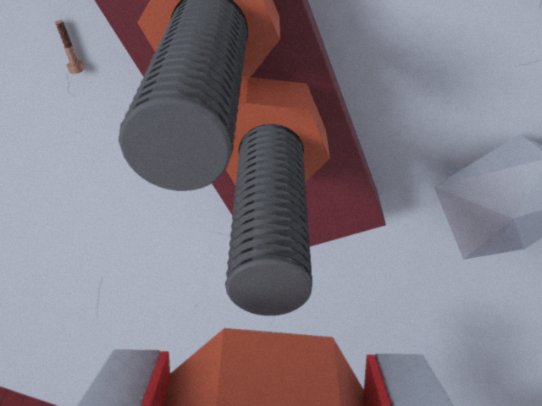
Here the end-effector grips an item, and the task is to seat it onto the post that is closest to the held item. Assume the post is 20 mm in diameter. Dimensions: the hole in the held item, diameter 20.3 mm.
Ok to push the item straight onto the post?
Yes. It's lined up and straight, so guide it straight on.
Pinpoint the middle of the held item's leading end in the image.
[267, 380]
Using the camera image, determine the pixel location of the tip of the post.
[269, 291]
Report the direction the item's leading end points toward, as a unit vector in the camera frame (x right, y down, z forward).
[0.02, -0.65, 0.76]
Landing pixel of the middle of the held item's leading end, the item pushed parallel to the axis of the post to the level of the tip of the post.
[269, 291]
